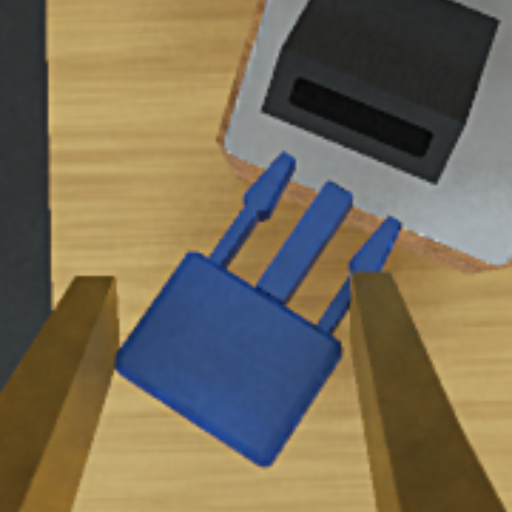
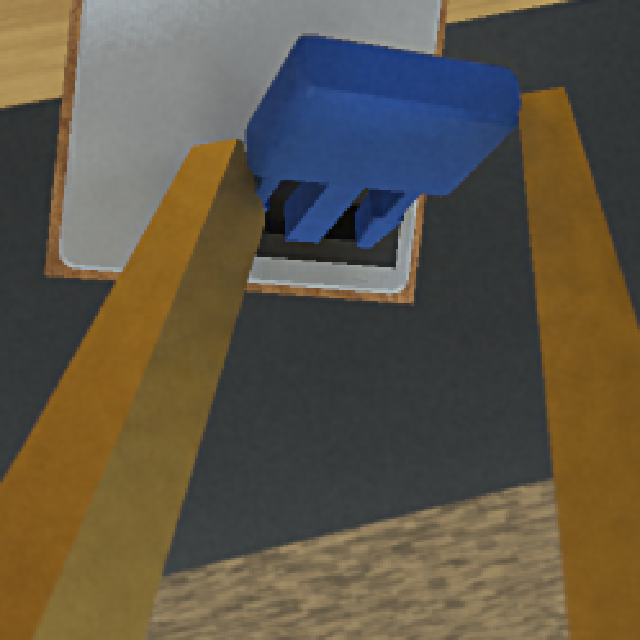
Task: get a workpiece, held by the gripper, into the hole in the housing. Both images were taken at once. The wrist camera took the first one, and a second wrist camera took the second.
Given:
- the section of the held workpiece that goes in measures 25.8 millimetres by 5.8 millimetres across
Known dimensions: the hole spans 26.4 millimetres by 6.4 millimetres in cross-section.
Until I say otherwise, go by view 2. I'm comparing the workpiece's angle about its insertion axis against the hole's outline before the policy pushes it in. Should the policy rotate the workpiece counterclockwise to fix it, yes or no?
No.
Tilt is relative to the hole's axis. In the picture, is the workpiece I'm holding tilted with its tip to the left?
Yes
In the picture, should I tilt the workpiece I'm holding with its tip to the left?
No
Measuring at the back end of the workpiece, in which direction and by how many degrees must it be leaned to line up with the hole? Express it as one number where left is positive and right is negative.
+14.1°
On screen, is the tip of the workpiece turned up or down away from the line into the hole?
down
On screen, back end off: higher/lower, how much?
Higher, 29.3°
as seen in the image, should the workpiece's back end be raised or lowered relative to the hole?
it should be lowered.
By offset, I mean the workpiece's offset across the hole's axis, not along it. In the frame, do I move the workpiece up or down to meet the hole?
down
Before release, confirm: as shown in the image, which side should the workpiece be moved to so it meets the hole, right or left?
Right
